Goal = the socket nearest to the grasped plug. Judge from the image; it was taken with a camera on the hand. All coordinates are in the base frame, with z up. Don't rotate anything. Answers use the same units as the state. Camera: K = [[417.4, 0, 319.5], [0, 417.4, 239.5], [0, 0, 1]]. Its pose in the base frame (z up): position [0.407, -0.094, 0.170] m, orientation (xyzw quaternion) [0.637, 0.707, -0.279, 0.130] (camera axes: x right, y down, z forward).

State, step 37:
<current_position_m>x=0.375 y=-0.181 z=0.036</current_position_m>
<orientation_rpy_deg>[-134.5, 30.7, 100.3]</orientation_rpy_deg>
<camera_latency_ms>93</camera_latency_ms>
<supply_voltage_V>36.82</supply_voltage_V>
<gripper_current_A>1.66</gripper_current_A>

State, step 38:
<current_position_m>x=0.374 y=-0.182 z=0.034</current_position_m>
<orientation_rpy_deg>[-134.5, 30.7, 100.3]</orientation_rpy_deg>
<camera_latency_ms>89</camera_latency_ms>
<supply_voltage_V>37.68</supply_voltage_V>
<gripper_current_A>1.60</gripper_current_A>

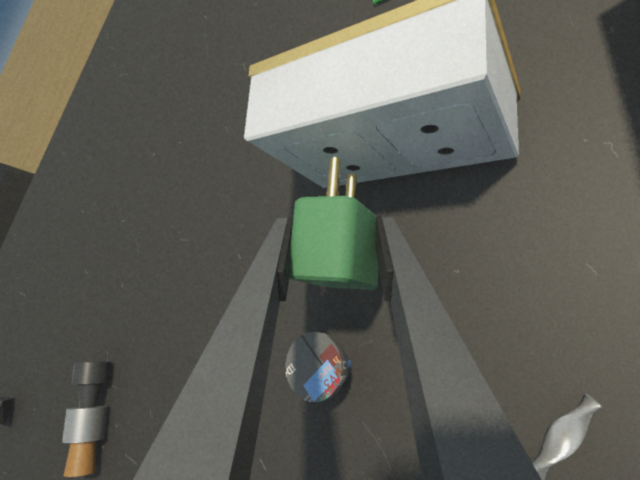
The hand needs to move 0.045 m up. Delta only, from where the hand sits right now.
x=0.000 y=0.000 z=0.045
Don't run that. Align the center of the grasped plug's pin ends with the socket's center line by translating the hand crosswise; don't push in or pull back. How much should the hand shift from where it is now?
x=0.000 y=-0.004 z=-0.005
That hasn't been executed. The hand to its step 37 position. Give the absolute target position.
x=0.375 y=-0.181 z=0.036
